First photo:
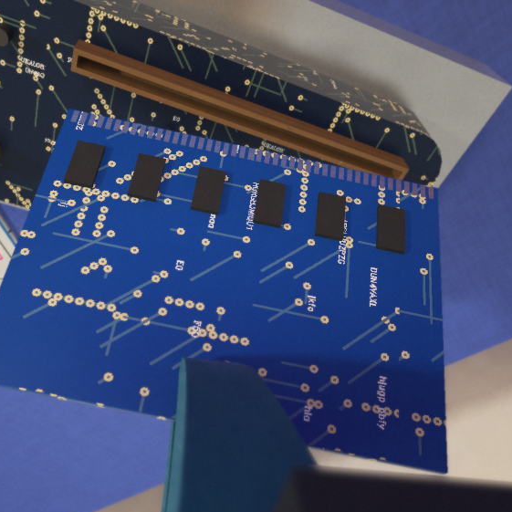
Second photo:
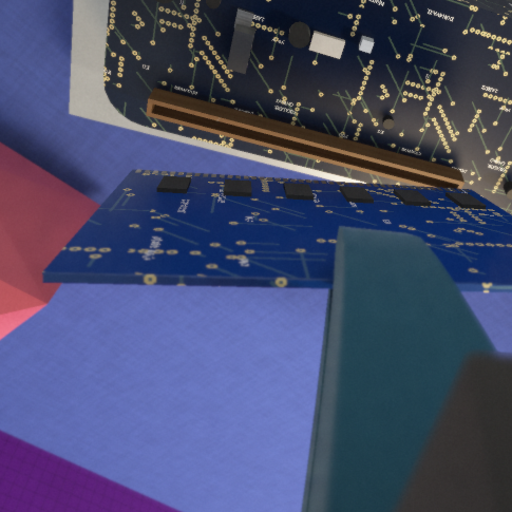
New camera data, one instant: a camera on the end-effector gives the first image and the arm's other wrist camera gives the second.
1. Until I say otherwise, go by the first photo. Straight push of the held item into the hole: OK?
No. Tilt the held item's back end 12° right and 18° toward the camera, pivoting on its leading end. Turn it 10° clockwise, as seen from its back end. Then guide it straight in.
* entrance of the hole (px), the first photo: (250, 122)
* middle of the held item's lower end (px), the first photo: (254, 150)
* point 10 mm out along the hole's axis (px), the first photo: (252, 138)
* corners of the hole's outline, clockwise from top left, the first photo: (82, 56), (399, 170), (393, 179), (80, 68)
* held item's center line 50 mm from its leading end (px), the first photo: (224, 335)
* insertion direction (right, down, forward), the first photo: [0.03, -0.72, 0.70]
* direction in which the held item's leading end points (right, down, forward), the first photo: [0.17, -0.90, 0.41]
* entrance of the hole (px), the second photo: (313, 150)
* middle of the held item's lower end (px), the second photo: (311, 182)
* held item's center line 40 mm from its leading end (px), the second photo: (334, 228)
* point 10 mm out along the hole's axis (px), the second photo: (313, 169)
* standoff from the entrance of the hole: 17 mm
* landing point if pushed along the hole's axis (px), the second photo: (312, 150)
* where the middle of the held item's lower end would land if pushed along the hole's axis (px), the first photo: (251, 122)
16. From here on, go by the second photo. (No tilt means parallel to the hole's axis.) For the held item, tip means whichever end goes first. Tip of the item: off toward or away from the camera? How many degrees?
Away, 20°
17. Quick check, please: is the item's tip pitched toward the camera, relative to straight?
No
